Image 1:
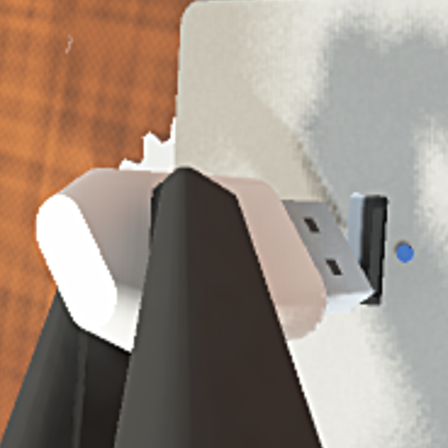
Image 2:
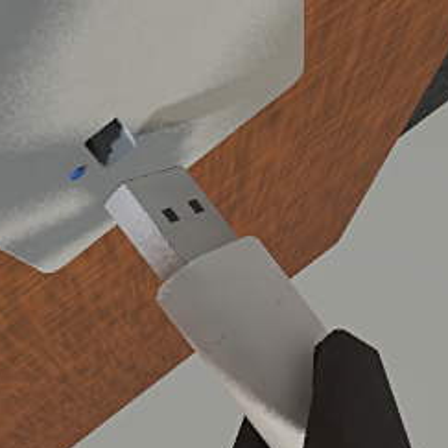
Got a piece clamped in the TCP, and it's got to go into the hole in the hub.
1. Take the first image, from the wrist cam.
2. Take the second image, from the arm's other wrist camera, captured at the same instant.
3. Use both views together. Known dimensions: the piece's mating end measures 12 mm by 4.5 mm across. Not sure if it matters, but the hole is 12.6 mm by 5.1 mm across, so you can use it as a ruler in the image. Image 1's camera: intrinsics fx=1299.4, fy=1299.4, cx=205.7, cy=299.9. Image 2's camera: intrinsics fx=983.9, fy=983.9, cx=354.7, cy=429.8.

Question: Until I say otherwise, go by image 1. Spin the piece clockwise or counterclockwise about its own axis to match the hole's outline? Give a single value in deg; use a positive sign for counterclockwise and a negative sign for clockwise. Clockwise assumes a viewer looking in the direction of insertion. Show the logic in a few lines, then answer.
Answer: Across its tip, its midline runs from [311, 211] to [360, 303]
Matched to the hole, that would run from [339, 202] to [332, 310]
So it's rolled about 37° counterclockwise
Final answer: -37
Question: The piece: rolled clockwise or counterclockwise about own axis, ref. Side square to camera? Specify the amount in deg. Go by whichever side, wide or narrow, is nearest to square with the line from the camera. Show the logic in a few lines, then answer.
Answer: Across its tip, its midline runs from [311, 211] to [360, 303]
Square to the camera, that would run from [335, 202] to [336, 310]
So it's rolled about 31° counterclockwise
Final answer: Counterclockwise, 31°
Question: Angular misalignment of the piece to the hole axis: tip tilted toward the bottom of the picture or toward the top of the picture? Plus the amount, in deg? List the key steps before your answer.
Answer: Tip at [335, 256]
30 mm back along its center line: [164, 260]
If it were straight, that would be at [159, 262]
The difference has a component of 2.0 px toward the top of the picture
At about 10.75 px/mm, that's 2.0 / 10.75 = 0.2 mm
Its back end leans asin(0.2 / 30) = 0° that way
Final answer: 0°
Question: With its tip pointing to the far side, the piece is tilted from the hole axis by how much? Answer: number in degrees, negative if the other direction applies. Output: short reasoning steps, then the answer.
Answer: Tip at [335, 256]
30 mm back along its center line: [164, 260]
If it were straight, that would be at [159, 262]
The difference has a component of 5.3 px to the near side
At about 8.14 px/mm, that's 5.3 / 8.14 = 0.7 mm
Its back end leans asin(0.7 / 30) = 1° that way, so its tip points to the far side
Final answer: +1
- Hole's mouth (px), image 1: [365, 249]
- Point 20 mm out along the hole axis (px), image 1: [262, 252]
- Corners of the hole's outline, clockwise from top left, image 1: [350, 193], [388, 195], [380, 306], [343, 302]
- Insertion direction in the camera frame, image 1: [0.63, -0.04, 0.78]
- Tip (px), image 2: [143, 183]
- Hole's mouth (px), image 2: [111, 144]
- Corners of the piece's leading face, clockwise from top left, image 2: [122, 180], [182, 163], [162, 186], [101, 205]
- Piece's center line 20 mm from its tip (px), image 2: [246, 317]
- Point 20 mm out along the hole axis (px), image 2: [217, 276]
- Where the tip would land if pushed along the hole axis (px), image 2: [110, 143]
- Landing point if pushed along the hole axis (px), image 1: [365, 255]
